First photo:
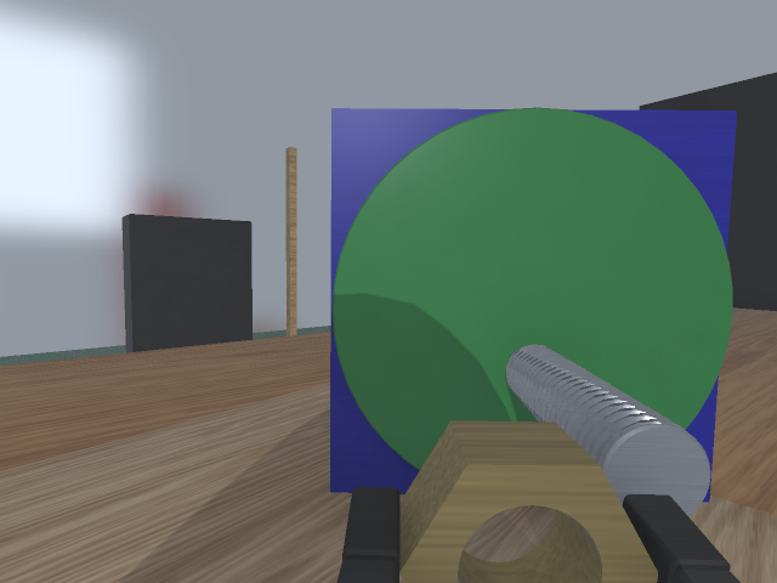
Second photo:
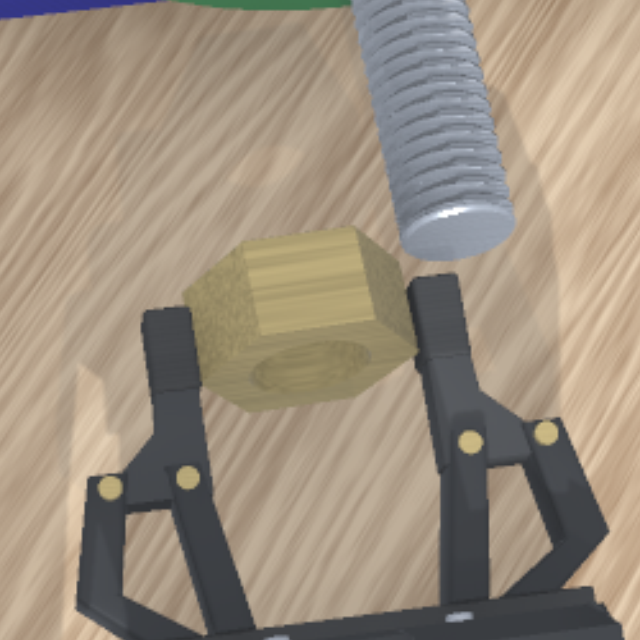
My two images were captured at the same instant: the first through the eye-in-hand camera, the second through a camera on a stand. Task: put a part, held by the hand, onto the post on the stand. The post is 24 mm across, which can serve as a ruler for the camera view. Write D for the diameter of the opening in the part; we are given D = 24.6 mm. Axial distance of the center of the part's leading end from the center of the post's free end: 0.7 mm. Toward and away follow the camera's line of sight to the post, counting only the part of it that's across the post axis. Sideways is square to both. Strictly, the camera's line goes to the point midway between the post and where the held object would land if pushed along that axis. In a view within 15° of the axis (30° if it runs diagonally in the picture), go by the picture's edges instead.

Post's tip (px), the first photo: [658, 477]
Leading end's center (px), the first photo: [499, 507]
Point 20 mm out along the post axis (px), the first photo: [726, 535]
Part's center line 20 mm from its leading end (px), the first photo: [529, 573]
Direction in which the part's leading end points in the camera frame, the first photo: [0.00, -0.07, 1.00]
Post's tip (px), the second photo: [459, 236]
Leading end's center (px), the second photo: [290, 275]
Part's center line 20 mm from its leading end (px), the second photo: [309, 365]
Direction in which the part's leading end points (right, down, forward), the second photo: [-0.16, -0.91, 0.39]
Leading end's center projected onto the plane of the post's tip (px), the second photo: [290, 272]
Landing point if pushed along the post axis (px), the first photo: [499, 506]
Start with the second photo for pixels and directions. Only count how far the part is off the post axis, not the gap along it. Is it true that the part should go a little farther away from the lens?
No
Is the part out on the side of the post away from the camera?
Yes
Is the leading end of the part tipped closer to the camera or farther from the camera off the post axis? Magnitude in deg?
0 degrees
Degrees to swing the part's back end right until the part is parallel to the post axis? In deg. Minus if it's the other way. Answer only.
-1
